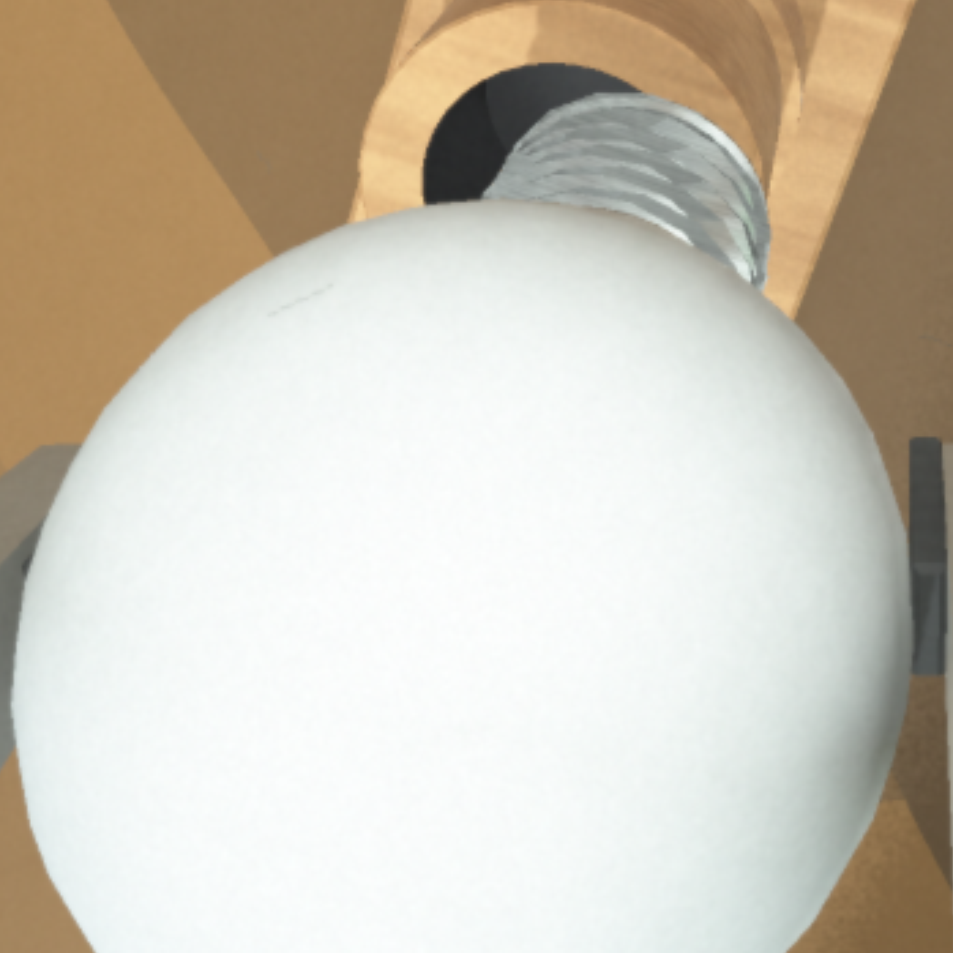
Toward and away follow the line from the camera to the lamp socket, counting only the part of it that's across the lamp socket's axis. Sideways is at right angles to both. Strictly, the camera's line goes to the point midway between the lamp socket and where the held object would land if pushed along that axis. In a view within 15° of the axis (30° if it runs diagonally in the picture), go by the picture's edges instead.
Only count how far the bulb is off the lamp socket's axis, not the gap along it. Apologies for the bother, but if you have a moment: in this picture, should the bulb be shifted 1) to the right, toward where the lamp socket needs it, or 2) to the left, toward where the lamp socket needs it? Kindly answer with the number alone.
2

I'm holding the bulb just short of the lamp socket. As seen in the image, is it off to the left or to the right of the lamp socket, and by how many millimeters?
To the right, 7 mm
